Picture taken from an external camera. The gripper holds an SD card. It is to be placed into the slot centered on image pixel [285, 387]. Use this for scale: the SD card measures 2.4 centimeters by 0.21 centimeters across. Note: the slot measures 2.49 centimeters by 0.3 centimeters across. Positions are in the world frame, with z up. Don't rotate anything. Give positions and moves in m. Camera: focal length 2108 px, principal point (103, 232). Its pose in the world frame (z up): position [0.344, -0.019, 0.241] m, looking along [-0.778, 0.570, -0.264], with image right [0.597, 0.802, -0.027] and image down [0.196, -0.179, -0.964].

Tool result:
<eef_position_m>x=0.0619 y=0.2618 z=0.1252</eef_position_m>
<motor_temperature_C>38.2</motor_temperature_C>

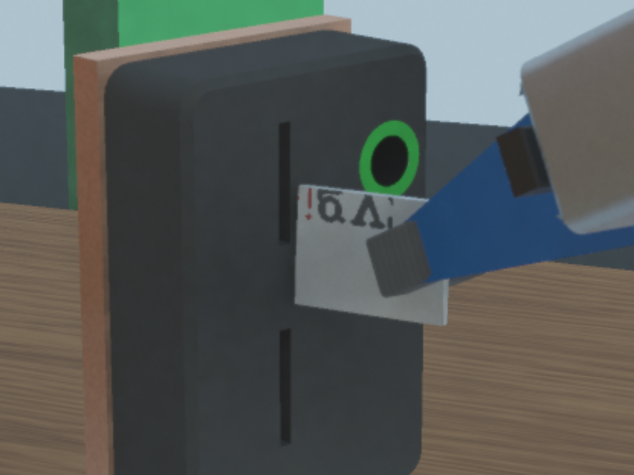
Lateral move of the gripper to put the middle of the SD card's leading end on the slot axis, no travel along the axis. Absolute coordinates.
x=0.0619 y=0.2589 z=0.0953
